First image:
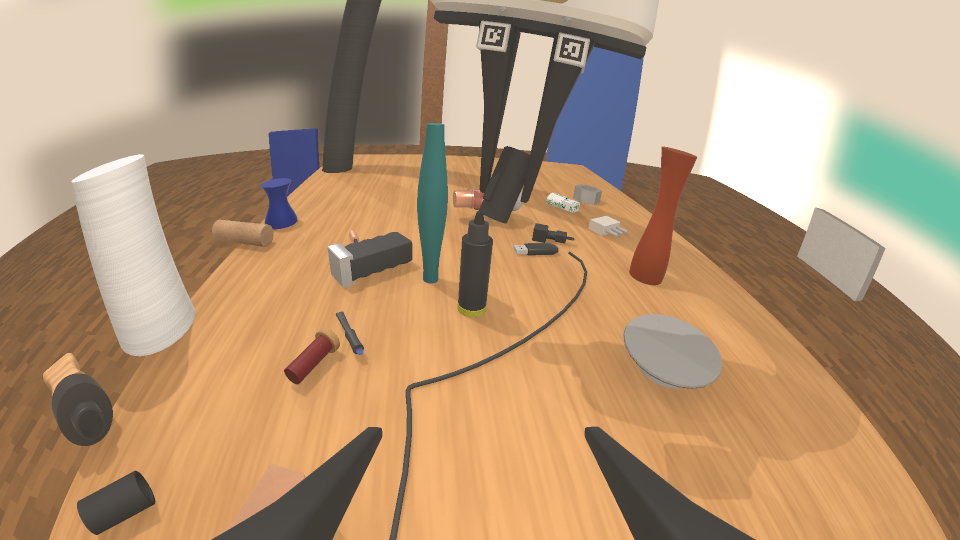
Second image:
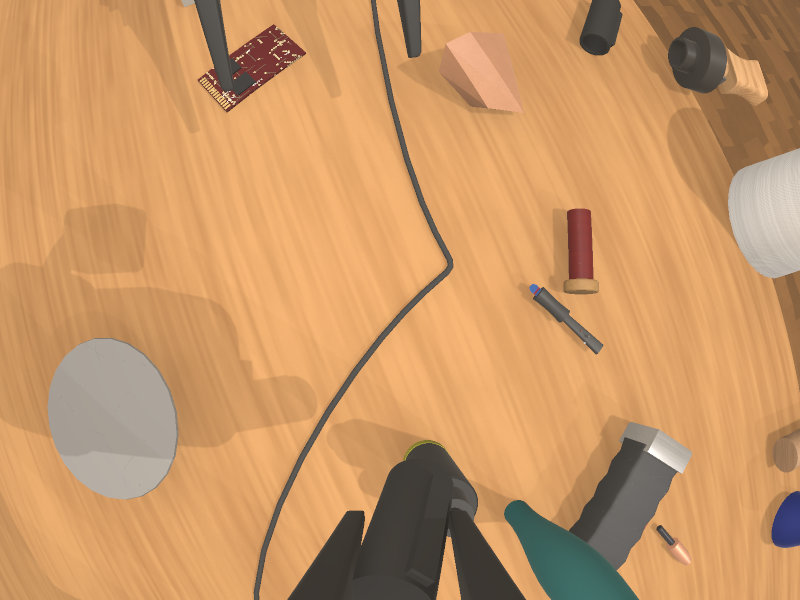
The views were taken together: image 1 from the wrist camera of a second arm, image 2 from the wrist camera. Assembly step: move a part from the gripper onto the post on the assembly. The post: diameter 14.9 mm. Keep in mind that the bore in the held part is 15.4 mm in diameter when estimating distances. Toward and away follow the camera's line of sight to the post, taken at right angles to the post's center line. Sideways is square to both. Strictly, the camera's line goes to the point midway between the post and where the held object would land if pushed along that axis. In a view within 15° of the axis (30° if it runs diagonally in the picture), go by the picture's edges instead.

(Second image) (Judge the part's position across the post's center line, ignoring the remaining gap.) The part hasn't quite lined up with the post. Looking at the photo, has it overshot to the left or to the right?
It has overshot to the left.
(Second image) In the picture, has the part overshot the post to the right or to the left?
It has overshot to the left.
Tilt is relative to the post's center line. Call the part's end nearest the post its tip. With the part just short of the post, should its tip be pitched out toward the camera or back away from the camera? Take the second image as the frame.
Back away from the camera
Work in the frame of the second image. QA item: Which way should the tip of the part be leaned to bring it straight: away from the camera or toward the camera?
The tip should be leaned 12° away from the camera.
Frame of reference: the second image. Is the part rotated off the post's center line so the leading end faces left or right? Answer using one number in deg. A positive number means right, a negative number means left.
20
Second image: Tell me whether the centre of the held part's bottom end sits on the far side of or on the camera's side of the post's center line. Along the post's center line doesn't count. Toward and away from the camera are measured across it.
camera's side
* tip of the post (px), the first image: (479, 212)
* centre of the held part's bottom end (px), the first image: (492, 217)
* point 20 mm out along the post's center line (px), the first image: (482, 183)
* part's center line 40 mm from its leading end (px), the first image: (518, 157)
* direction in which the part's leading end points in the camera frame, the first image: [-0.39, 0.89, 0.23]
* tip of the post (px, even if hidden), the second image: (458, 527)
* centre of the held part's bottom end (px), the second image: (420, 485)
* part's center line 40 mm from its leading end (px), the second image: (391, 592)
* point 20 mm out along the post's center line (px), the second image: (472, 556)
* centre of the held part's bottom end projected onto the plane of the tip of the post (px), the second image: (418, 482)
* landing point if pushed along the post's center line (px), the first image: (491, 223)
